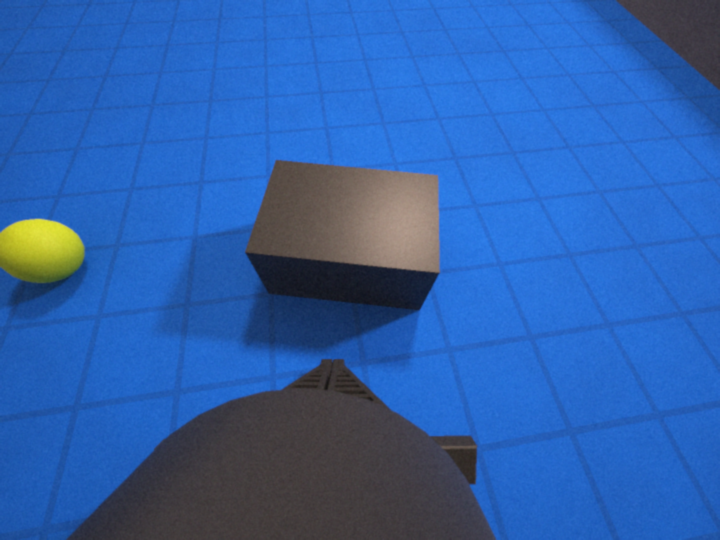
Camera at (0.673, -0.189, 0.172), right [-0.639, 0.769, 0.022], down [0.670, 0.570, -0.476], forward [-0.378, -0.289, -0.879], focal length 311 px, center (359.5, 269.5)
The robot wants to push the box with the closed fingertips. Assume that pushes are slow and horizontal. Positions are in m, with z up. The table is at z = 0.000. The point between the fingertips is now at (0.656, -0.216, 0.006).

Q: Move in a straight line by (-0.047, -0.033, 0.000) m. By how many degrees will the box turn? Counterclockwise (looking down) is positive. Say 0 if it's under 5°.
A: 0

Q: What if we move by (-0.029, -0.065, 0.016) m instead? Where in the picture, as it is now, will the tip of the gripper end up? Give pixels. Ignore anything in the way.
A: (280, 249)

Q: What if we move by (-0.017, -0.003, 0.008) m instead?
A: (349, 339)

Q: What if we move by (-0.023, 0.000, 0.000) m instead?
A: (361, 337)
